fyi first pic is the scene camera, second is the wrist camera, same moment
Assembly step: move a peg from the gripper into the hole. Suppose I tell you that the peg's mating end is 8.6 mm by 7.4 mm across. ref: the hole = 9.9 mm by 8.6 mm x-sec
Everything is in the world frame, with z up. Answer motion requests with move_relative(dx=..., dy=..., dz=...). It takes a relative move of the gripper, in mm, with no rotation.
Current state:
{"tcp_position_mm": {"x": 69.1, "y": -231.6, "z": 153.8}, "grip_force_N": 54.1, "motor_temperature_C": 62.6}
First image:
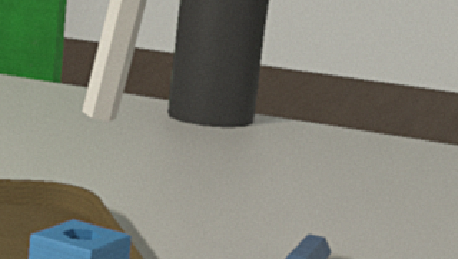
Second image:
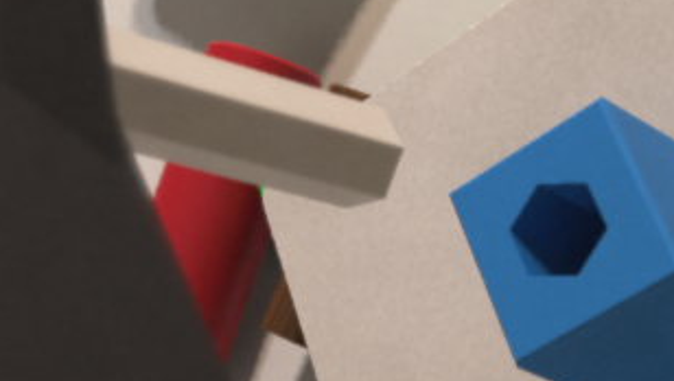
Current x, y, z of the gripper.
{"x": 69.1, "y": -231.6, "z": 153.8}
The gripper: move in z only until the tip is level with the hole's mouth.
move_relative(dx=0.0, dy=0.0, dz=-29.9)
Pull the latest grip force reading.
54.1 N
